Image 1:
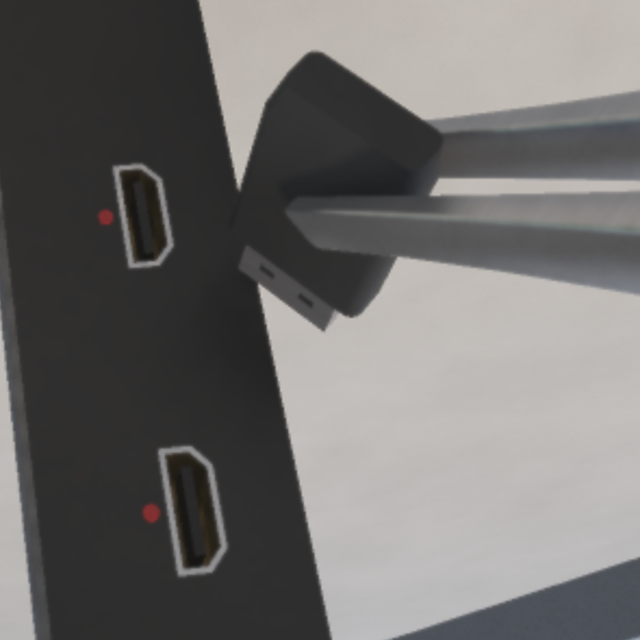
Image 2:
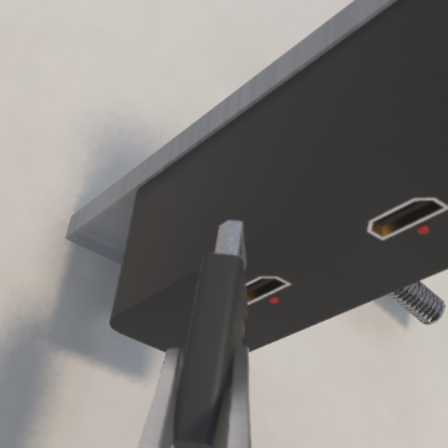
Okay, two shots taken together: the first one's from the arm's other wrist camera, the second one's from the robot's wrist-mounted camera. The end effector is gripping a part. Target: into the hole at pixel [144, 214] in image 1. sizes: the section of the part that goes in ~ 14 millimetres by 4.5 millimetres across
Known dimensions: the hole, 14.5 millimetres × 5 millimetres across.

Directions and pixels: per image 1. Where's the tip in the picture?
[290, 289]
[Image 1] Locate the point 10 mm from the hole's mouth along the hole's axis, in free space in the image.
[149, 177]
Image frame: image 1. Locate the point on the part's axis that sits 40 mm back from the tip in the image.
[358, 120]
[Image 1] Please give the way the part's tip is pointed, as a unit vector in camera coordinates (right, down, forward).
[-0.03, 0.52, 0.85]
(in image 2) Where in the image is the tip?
[233, 239]
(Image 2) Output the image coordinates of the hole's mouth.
[255, 290]
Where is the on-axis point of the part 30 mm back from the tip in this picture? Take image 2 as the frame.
[208, 389]
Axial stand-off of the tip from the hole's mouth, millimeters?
1.4 mm
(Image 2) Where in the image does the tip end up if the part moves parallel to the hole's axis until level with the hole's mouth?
[233, 233]
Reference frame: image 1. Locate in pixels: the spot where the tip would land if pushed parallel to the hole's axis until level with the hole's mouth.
[288, 294]
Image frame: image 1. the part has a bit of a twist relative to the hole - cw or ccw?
ccw
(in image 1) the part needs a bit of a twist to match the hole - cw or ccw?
cw
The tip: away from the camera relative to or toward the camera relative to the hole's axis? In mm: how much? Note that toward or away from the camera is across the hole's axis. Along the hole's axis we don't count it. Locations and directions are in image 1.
Toward, 6.8 mm
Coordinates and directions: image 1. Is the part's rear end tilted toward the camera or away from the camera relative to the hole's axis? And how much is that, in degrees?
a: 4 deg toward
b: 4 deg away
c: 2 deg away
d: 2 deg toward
c
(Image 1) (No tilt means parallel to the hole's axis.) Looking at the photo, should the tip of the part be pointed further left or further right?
It should be pointed further right.
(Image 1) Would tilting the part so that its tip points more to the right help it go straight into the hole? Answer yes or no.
yes
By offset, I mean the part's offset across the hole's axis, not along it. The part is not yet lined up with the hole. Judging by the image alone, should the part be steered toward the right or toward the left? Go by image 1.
Toward the left
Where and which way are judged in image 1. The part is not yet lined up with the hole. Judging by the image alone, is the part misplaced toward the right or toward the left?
Toward the right
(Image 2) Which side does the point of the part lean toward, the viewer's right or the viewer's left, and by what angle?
The viewer's right, 2°
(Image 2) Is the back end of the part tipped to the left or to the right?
left
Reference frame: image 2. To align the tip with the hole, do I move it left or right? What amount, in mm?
Right, 5.5 mm
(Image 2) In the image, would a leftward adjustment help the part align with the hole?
No
